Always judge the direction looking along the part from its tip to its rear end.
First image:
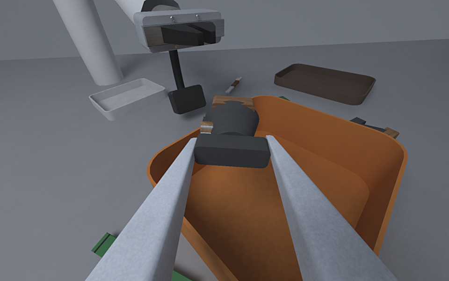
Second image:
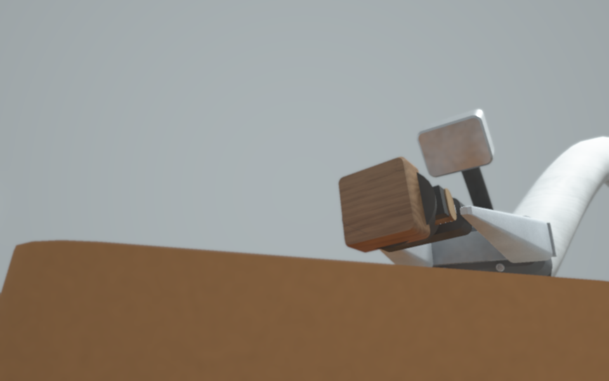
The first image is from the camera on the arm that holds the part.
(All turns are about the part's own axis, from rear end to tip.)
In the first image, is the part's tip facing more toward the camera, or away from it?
Away
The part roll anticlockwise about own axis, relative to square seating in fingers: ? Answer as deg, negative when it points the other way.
5.9
